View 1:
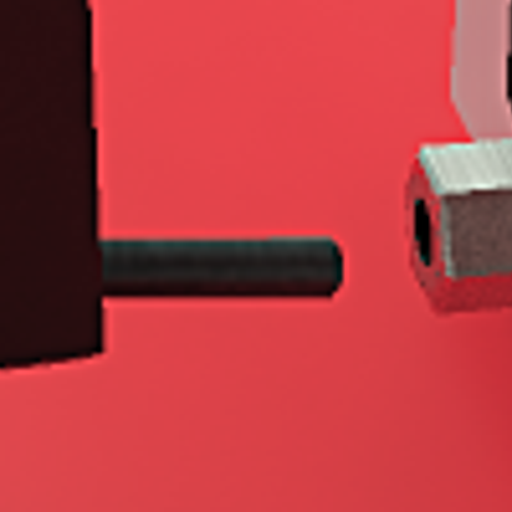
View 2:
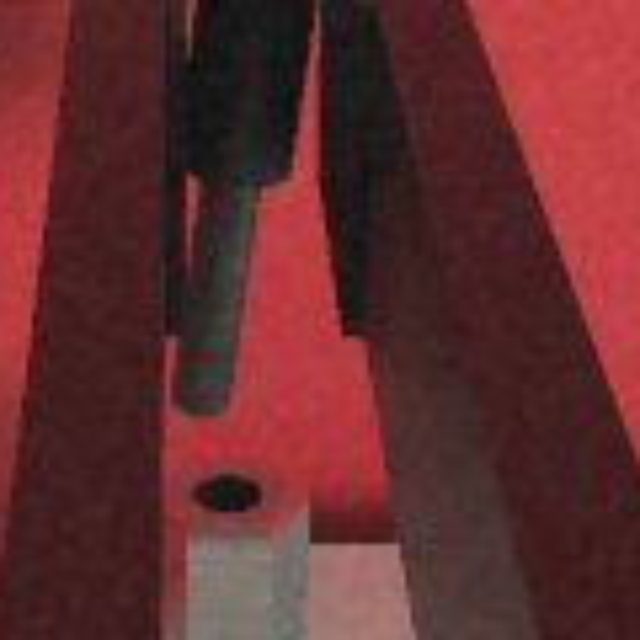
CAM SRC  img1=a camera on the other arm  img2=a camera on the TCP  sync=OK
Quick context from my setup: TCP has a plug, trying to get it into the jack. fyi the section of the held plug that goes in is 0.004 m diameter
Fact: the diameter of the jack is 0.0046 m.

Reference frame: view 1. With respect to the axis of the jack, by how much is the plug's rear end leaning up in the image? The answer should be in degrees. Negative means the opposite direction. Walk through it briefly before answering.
Tip at [339, 267]
10 mm back along its center line: [185, 268]
If it were straight, that would be at [187, 283]
The difference has a component of 15.0 px up in the image
At about 15.69 px/mm, that's 15.0 / 15.69 = 1.0 mm
Its rear end leans asin(1.0 / 10) = 6° that way, so its tip points down in the image
So: 6
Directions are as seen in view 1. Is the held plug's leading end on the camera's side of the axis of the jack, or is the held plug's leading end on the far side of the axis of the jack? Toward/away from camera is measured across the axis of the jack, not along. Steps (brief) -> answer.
View 1: tip at [339, 267], jack at [424, 231]
View 2: tip at [199, 407], jack at [227, 494]
Let g be the gap along the axis, d the offset away from view 1's camera, and s the offset downward in view 1
s ≈ 1.7 mm
In view 1 it looks 5.7 mm out along the axis: 0.97 g + 0.25 d = 5.7
In view 2 it looks -1.9 mm across the axis (right is positive): 0.8 d - 0.6 s = -1.9
Solving: g = 6.2 mm, d = -1.1 mm
So: Camera's side
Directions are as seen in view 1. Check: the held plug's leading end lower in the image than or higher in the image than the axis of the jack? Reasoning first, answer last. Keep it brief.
Tip at [339, 267], jack at [424, 231]
Gap along the axis ≈ 6.1 mm
Pushed straight in, it lands at [431, 258]
Its miss has a component of 27.1 px down in the image
Scale that way ≈ 15.52 px/mm
Offset = 27.1 / 15.52 = 1.7 mm
So: Lower
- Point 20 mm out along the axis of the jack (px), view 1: [122, 262]
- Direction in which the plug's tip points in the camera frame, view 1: [1.00, 0.00, 0.06]
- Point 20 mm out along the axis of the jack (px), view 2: [230, 221]
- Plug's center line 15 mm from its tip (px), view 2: [227, 204]
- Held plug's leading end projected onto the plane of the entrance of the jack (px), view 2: [198, 487]
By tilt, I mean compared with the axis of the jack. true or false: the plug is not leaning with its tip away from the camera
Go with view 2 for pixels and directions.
false
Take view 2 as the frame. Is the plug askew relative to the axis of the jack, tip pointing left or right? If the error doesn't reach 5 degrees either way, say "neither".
Left
